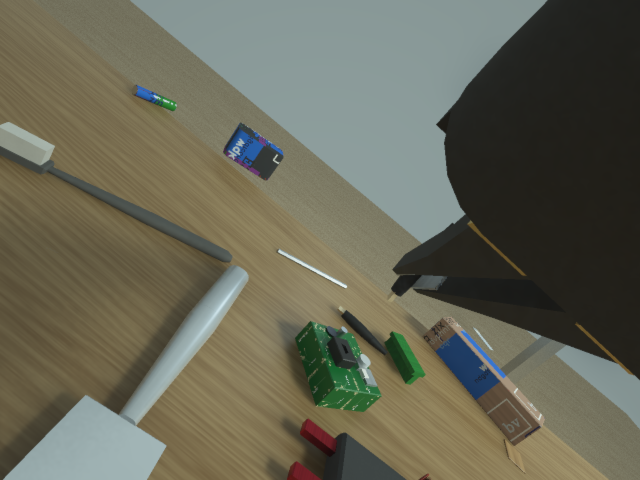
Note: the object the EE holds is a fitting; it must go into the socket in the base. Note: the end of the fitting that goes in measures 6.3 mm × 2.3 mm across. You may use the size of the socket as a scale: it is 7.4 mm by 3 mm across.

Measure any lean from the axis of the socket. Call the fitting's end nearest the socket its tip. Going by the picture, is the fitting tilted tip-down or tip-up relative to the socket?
tip-down

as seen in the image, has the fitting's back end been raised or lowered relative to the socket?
it's been raised.

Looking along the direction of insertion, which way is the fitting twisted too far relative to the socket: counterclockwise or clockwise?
clockwise

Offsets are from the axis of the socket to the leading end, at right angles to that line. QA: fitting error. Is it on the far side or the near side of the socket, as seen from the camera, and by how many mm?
Near side, 5.8 mm

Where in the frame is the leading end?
(389, 299)

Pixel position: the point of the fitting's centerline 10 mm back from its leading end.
(402, 285)

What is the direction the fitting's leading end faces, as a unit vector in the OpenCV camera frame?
[-0.57, 0.76, 0.31]

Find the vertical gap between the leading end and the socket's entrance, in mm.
40.3 mm

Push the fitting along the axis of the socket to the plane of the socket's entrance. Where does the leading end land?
(339, 350)
